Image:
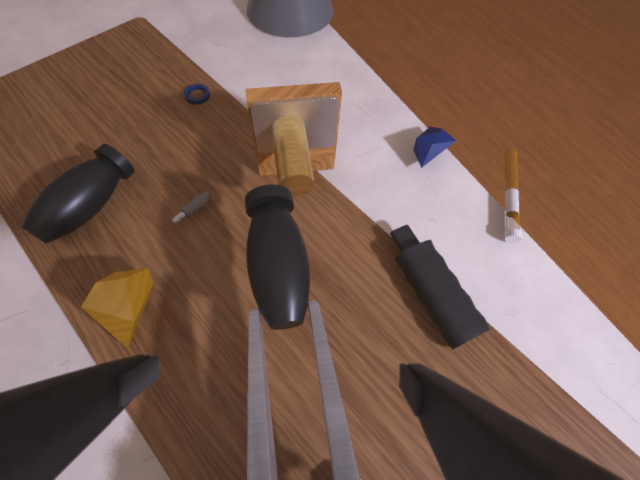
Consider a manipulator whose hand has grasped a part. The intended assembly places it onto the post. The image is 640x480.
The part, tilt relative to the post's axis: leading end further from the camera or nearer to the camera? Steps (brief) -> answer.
If it were straight, the part would be seen about 56° from end-on
It's seen about 58° from end-on
Its rear end leans 58 - 56 = 2° further from the camera, so its leading end points nearer to the camera
Answer: Nearer
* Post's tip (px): [296, 186]
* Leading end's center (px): [268, 197]
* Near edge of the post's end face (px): [296, 175]
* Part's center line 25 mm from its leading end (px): [273, 232]
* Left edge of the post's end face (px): [278, 188]
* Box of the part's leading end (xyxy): [244, 184, 292, 210]
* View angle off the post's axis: 55 degrees
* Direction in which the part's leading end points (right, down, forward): [-0.18, -0.89, 0.41]
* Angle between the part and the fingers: 1 degree
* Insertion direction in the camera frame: [-0.15, -0.88, 0.45]
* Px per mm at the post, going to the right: 1.5
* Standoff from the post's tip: 8.8 mm
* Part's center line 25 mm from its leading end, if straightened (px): [272, 231]
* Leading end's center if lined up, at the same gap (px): [298, 197]
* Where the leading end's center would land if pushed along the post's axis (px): [267, 186]
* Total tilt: 3 degrees
